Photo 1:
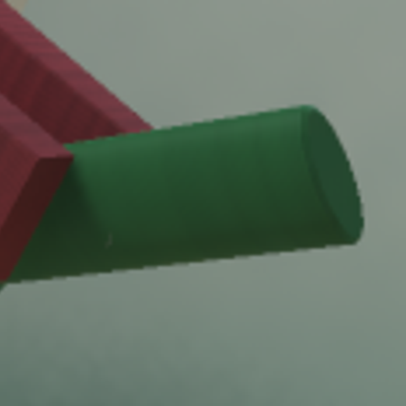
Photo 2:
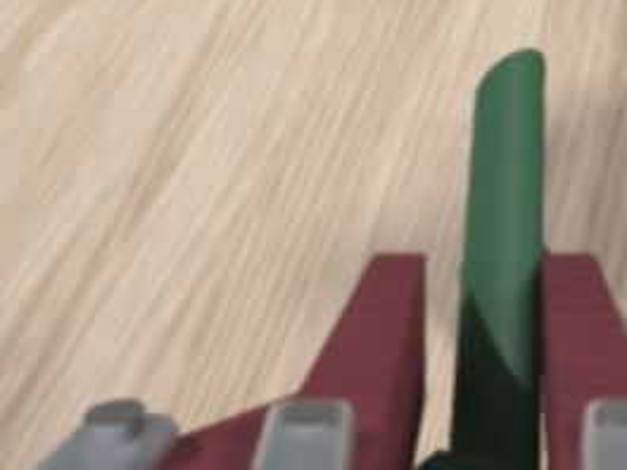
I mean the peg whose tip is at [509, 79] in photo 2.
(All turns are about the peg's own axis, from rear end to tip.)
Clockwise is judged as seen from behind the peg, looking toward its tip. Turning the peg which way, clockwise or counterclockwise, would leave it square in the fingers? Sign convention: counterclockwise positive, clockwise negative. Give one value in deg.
27
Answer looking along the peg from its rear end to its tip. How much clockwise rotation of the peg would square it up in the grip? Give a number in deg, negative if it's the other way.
-27
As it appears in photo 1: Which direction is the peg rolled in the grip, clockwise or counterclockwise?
counterclockwise
